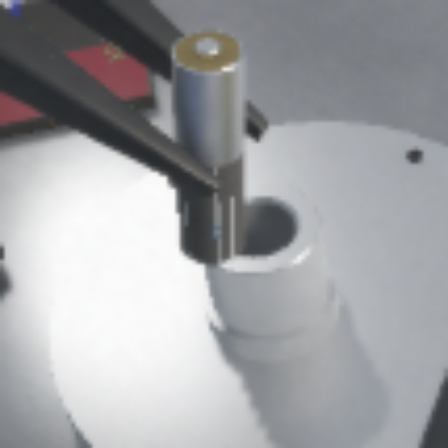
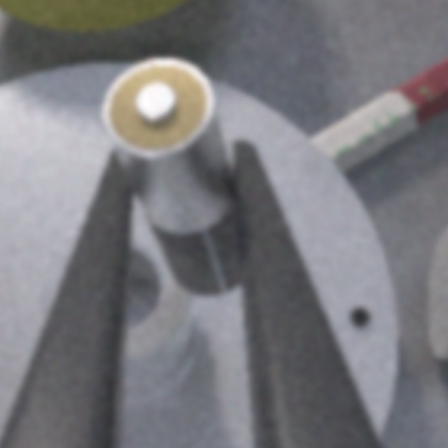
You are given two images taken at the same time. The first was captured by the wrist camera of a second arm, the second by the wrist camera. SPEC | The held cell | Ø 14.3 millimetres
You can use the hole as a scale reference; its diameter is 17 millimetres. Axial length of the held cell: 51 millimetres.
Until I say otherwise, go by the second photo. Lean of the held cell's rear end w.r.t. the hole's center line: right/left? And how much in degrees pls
Left, 8.4°
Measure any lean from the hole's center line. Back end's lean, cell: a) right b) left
b
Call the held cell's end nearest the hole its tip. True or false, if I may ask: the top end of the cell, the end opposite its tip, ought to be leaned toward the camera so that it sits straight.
True
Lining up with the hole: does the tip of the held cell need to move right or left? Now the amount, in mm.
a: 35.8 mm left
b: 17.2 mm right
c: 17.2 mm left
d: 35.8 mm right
c
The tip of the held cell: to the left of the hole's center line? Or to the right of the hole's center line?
Right
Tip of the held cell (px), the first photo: (211, 244)
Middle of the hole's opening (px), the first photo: (258, 227)
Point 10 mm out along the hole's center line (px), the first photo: (252, 196)
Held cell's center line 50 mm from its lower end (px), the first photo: (207, 50)
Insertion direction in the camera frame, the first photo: [0.04, 0.63, 0.78]
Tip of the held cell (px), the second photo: (210, 259)
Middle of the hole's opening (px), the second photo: (115, 286)
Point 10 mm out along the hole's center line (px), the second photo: (111, 268)
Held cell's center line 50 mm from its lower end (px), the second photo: (157, 105)
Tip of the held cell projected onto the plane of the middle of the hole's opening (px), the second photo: (208, 281)
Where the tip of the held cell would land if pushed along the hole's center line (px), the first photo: (220, 280)
